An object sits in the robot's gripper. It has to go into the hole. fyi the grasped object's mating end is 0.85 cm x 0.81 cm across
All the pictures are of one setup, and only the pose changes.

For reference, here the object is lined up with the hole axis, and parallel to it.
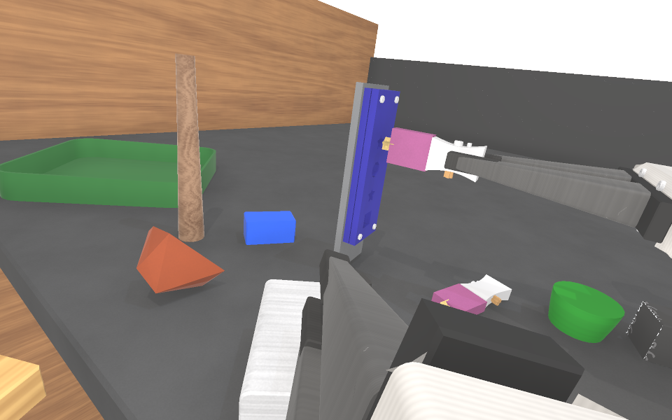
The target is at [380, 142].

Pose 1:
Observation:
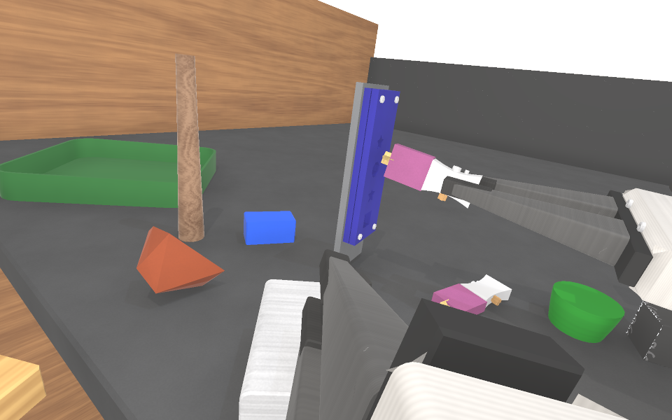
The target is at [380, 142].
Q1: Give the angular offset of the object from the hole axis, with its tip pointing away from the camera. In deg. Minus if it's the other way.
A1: -5

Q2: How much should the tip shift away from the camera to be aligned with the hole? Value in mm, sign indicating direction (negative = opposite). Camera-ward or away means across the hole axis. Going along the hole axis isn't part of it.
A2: -1.8
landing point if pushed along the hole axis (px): [377, 156]
